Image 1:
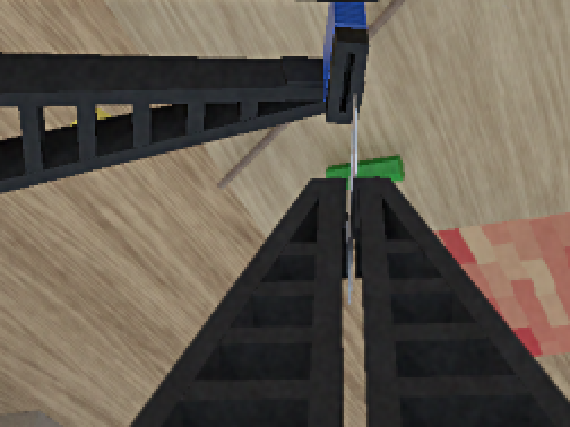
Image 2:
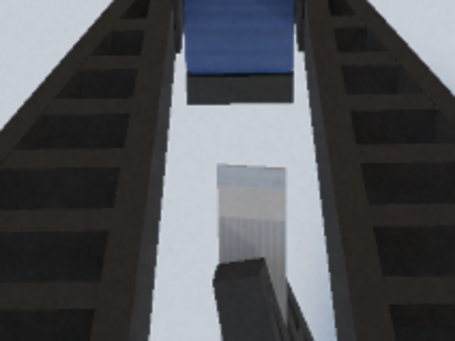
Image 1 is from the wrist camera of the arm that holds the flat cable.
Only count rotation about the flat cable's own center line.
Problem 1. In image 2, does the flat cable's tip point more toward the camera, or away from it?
Toward
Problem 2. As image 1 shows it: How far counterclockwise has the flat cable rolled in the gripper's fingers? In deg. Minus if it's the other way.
0
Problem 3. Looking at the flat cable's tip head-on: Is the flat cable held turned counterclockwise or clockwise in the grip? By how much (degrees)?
0 deg
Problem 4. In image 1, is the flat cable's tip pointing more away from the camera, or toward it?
Away
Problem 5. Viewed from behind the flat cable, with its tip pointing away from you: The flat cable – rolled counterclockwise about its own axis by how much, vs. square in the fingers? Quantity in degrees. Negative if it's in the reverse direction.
0
